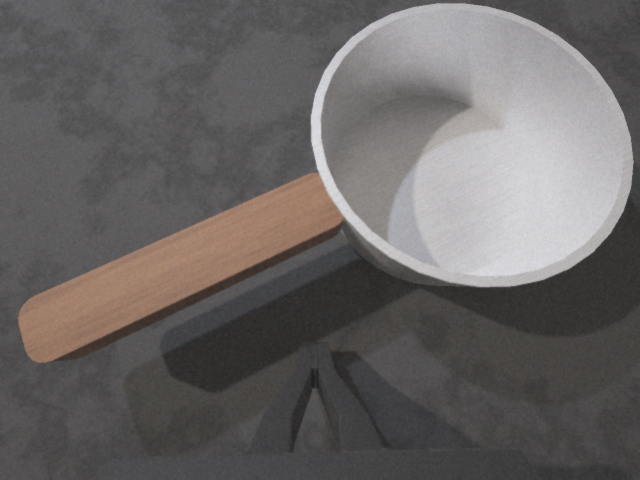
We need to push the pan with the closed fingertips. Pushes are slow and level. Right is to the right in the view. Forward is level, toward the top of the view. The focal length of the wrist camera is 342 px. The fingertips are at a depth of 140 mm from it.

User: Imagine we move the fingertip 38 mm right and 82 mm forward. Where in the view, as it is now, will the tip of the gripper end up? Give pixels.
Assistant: [394, 170]

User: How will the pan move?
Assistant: It slides, and turns clockwise by about 15° (seen from above).

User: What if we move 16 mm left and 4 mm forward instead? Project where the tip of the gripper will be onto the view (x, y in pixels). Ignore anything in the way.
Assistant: [275, 341]

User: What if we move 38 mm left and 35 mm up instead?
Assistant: [190, 357]
